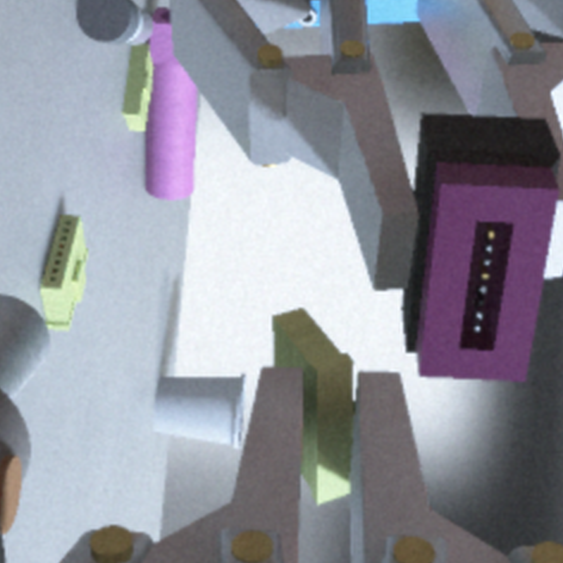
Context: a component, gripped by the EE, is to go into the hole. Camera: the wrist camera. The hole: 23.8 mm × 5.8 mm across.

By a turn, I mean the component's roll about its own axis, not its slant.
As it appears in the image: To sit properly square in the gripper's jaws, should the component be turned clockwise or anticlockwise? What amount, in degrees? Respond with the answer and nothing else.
3° clockwise
